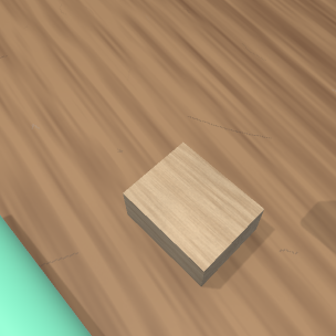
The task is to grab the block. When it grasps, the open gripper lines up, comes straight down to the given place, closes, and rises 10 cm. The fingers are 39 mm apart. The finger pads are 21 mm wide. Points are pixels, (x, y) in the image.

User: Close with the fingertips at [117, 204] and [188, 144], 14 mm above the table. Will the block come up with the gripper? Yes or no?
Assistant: Yes
